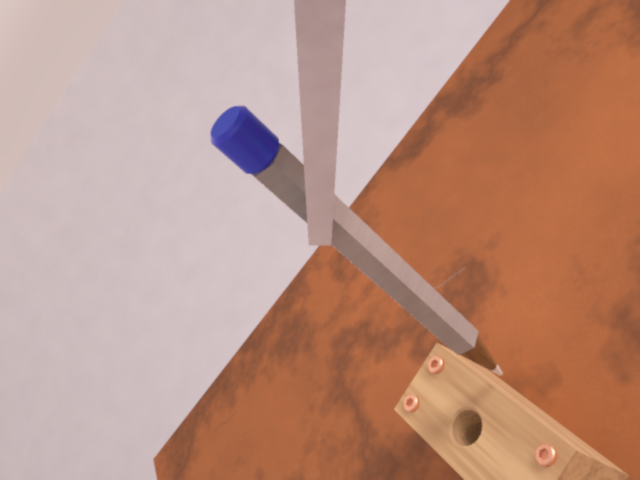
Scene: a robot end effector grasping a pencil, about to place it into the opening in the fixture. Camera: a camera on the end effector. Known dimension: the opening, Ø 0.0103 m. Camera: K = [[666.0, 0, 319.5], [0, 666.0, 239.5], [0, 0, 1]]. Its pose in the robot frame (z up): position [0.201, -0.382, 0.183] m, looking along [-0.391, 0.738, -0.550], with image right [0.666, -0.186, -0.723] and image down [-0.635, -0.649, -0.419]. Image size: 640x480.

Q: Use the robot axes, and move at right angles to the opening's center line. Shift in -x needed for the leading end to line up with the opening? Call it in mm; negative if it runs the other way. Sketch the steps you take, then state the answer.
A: Move down in the image ≈ 17.7 mm, along [-0.81, -0.58, 0.00]
Move away from the camera ≈ 5.1 mm, along [-0.58, 0.81, 0.00]
x: 17.7 × -0.81 + 5.1 × -0.58 = -17.3 mm
Answer: 17.3
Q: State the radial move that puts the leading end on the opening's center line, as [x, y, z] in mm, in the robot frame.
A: [-17.4, -6.1, 0.0]
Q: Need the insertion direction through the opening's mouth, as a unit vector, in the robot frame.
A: [0.00, 0.00, -1.00]
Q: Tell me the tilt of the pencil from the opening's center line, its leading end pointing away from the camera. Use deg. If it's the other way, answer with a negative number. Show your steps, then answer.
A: Leading end at x=501, y=374
50 mm back along its center line: x=402, y=283
If it were straight, that would be at x=380, y=309
The difference has a component of 6.5 px toward the camera
At about 2.82 px/mm, that's 6.5 / 2.82 = 2.3 mm
Its back end leans asin(2.3 / 50) = 3° that way, so its leading end points away from the camera
Answer: 3
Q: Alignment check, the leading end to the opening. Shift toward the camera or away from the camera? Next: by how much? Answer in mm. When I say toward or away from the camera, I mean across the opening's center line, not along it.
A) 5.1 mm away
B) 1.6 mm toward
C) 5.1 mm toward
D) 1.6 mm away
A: A
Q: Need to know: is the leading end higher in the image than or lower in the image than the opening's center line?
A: higher
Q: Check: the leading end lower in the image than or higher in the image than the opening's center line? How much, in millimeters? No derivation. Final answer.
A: higher, 17.7 mm
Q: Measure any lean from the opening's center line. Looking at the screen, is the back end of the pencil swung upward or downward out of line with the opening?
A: upward
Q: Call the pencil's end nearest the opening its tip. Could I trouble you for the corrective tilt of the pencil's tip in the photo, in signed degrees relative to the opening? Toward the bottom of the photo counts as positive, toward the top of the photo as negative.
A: -9°
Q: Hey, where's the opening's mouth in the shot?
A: x=465, y=427
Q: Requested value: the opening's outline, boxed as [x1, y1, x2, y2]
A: [450, 409, 480, 445]
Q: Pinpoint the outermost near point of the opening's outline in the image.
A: x=478, y=434
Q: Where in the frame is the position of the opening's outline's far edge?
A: x=452, y=420
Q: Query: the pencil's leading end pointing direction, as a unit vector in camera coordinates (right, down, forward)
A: [0.62, 0.54, 0.56]
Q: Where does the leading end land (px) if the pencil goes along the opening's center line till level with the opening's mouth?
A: x=504, y=375
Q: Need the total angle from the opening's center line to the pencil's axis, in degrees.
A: 9°
